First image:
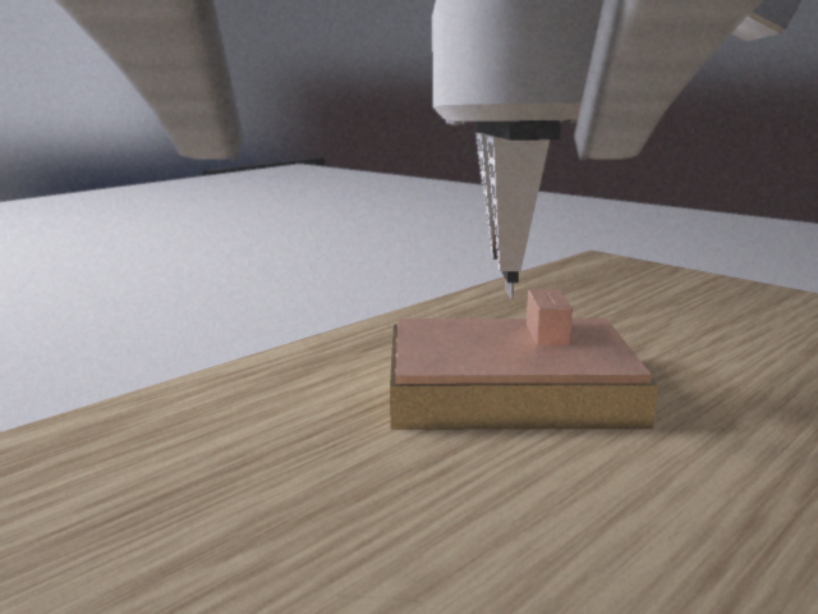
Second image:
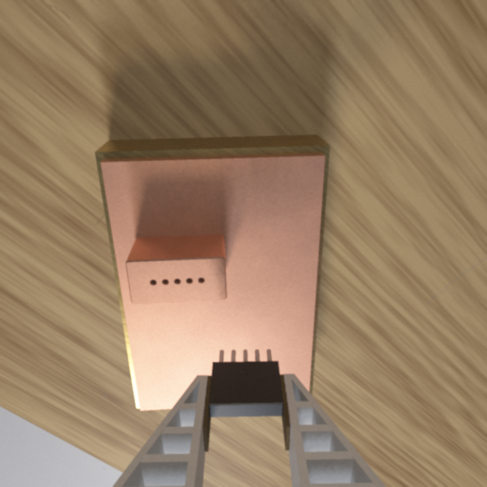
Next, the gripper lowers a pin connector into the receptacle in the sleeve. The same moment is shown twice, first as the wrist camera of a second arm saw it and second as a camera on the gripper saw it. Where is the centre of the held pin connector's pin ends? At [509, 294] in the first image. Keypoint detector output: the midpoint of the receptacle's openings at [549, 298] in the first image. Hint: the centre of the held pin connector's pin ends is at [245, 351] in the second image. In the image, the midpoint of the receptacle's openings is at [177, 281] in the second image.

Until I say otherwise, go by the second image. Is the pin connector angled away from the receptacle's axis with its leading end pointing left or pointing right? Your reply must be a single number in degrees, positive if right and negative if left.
3

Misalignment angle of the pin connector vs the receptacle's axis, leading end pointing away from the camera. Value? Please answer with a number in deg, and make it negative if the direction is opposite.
-1

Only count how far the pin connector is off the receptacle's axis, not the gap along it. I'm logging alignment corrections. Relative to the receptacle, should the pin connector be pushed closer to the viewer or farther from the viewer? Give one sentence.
It should be pushed closer to the viewer.

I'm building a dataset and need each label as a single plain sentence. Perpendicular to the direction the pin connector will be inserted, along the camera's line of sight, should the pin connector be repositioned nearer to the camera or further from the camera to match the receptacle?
It should be repositioned nearer to the camera.
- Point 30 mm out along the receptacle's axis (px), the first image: [553, 230]
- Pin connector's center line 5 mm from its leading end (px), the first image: [509, 282]
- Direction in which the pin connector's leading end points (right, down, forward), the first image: [0.01, 0.97, 0.26]
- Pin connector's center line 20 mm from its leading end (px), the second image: [246, 402]
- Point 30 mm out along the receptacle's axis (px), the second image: [166, 347]
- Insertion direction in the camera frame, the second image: [-0.06, -0.42, 0.91]
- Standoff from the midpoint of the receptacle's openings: 7.7 mm
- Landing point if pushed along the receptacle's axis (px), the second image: [243, 335]
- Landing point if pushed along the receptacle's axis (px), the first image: [508, 312]
